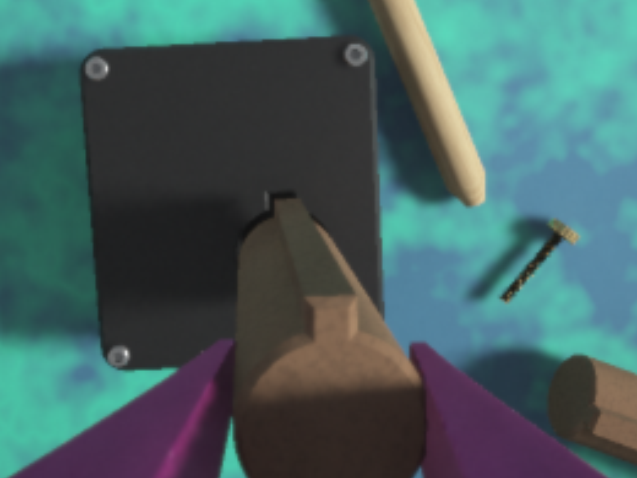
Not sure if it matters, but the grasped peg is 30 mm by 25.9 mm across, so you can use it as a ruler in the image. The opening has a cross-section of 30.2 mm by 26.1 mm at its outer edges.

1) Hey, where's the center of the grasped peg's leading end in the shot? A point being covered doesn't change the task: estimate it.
(287, 263)
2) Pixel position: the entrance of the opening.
(283, 254)
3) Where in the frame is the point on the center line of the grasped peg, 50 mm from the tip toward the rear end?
(304, 325)
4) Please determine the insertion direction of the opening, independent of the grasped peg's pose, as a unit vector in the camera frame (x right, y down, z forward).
[0.01, -0.09, 1.00]
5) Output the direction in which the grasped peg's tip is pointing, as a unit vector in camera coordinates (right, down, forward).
[-0.05, -0.07, 1.00]
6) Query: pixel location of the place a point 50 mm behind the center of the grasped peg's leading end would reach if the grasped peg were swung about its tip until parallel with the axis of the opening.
(288, 332)
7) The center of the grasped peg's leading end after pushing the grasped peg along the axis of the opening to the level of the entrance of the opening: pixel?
(287, 253)
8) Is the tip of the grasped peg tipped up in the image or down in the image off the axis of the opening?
down
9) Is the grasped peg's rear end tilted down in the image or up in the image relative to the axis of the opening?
up
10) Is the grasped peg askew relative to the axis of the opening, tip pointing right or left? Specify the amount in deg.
left, 3°
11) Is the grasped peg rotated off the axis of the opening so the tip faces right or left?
left
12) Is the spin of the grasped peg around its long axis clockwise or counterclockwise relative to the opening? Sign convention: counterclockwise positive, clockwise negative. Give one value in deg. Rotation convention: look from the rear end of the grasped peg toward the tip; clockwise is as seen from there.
-2
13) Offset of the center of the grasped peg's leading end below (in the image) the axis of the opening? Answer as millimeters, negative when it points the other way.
-0.3
